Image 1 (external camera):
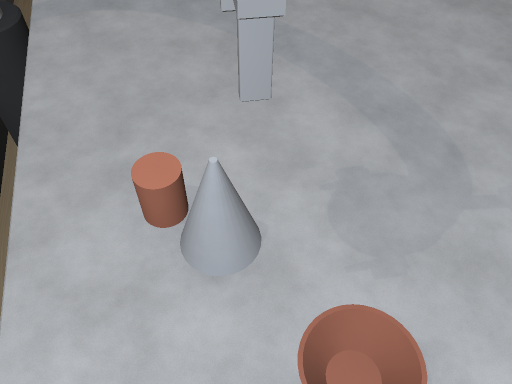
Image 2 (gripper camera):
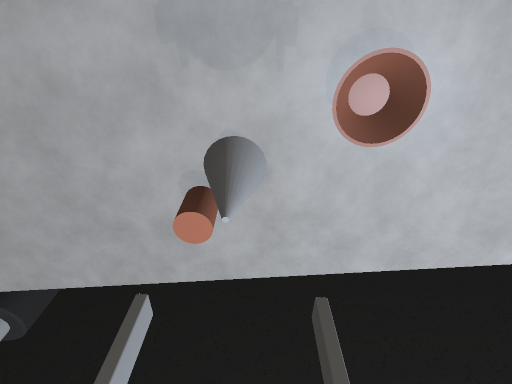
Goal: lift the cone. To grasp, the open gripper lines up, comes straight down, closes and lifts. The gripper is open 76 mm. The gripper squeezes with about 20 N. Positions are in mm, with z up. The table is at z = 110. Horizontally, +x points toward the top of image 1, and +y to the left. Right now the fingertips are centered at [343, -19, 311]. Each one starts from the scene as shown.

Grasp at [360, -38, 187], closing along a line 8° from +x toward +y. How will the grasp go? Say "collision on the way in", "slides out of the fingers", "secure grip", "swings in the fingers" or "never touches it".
never touches it

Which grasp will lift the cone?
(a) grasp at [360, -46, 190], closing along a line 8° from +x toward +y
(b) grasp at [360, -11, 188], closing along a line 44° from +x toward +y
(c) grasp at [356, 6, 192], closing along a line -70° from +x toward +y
(c)

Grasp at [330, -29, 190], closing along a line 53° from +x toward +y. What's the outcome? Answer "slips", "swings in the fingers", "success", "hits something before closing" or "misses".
hits something before closing

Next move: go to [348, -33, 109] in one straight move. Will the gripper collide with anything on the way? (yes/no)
yes
